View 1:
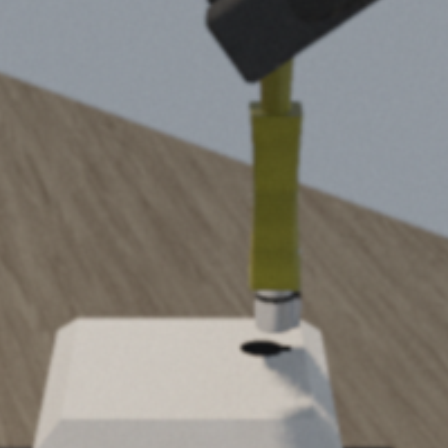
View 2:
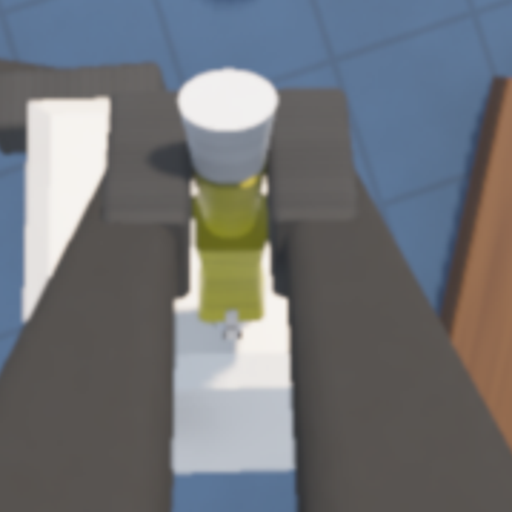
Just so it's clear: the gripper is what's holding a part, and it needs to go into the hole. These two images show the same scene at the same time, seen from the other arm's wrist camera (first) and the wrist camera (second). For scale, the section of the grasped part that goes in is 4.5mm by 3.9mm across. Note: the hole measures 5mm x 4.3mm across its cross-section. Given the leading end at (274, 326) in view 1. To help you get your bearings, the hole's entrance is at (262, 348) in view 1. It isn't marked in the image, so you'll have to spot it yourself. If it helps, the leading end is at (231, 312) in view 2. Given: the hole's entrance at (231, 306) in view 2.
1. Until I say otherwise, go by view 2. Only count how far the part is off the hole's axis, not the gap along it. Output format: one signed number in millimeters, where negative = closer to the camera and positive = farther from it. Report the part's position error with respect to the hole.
-1.2
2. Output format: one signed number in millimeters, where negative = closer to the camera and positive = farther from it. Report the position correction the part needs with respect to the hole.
1.2
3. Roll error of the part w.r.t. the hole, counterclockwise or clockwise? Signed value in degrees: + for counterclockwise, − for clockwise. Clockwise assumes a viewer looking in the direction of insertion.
-1
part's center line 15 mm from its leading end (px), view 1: (275, 182)
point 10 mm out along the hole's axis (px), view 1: (263, 253)
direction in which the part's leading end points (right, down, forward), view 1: [0.01, 0.96, 0.28]
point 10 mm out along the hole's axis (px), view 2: (231, 269)
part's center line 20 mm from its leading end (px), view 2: (230, 231)
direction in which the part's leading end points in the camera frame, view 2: [0.00, 0.52, 0.86]
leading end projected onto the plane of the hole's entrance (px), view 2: (231, 320)
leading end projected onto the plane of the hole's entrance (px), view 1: (274, 348)
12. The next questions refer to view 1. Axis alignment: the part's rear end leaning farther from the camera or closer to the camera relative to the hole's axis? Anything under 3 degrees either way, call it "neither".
neither
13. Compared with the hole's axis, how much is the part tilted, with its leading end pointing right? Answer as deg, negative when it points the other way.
1
